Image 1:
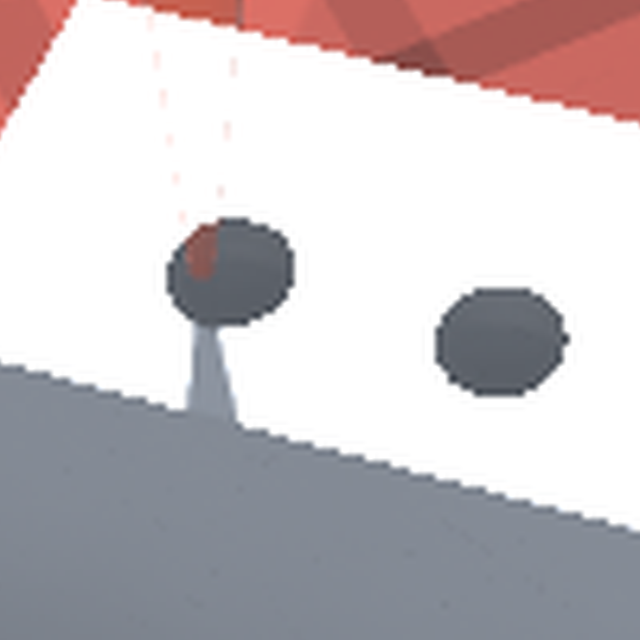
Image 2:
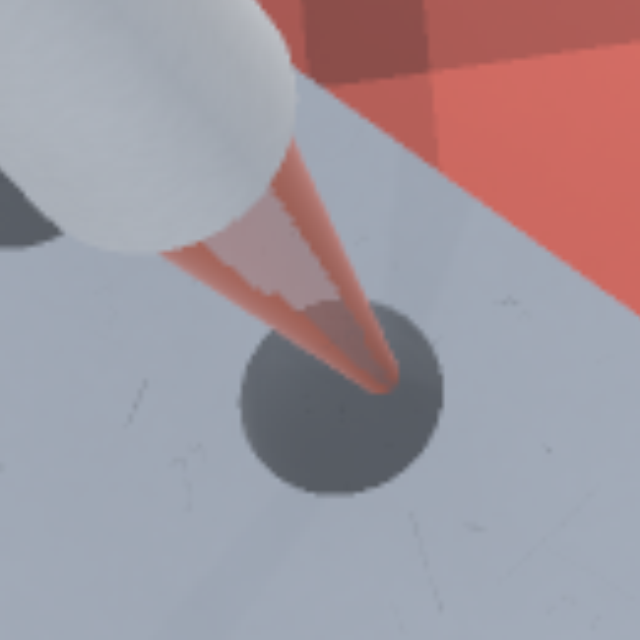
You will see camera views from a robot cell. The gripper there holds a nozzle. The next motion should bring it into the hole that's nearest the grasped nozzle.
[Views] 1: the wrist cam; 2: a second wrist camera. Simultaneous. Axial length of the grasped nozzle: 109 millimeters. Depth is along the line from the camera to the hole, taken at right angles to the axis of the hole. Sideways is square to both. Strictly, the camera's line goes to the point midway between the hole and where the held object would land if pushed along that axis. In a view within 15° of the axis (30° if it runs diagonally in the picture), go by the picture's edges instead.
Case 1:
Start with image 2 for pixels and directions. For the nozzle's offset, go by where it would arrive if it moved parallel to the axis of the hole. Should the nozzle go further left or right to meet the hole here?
left
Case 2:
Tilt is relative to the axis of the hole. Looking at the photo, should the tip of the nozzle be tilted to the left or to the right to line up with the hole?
To the left.
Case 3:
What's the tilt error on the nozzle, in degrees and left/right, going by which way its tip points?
5° right
